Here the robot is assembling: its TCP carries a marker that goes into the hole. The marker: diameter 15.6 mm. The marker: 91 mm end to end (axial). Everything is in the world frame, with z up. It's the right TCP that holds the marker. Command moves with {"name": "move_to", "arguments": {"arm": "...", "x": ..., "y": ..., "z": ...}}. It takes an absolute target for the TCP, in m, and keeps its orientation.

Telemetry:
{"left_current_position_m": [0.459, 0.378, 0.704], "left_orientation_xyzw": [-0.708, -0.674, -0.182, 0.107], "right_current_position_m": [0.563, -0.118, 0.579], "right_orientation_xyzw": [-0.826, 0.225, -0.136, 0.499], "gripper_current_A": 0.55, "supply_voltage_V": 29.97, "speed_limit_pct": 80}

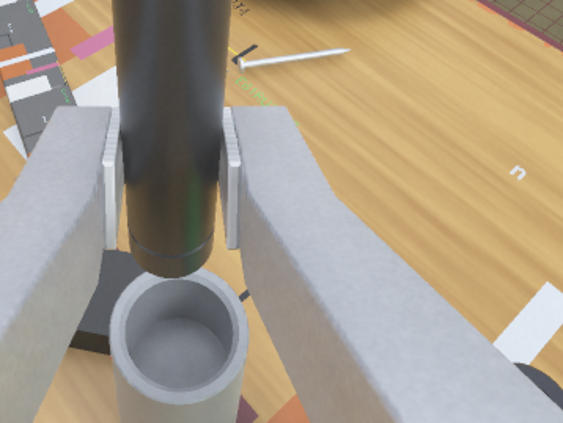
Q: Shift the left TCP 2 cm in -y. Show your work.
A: Now at [0.459, 0.378, 0.704]
Move by [0.000, -0.020, 0.000]
x: 0.459 + 0.000 = 0.459
y: 0.378 - 0.020 = 0.358
z: 0.704 + 0.000 = 0.704
Answer: {"name": "move_to", "arguments": {"arm": "left", "x": 0.459, "y": 0.358, "z": 0.704}}
